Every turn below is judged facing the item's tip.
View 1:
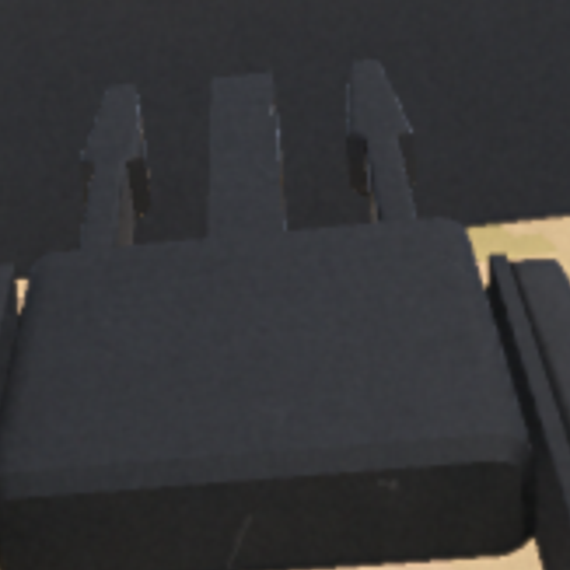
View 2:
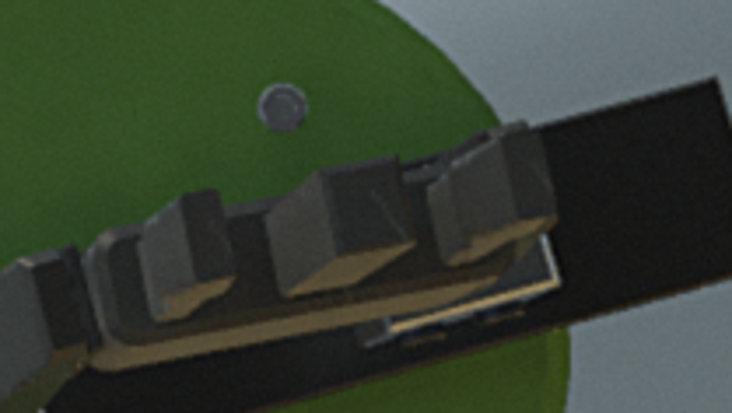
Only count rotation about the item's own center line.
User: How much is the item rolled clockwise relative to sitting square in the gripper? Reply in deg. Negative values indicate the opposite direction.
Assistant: 5
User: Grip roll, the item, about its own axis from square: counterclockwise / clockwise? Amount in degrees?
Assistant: 5° clockwise
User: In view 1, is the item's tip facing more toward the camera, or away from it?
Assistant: away
